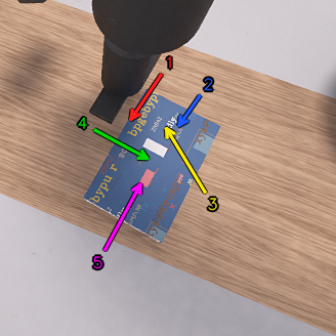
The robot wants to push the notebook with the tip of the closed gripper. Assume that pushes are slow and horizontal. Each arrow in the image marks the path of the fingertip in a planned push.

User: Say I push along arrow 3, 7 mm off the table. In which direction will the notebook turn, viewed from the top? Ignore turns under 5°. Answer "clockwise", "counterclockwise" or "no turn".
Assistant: counterclockwise
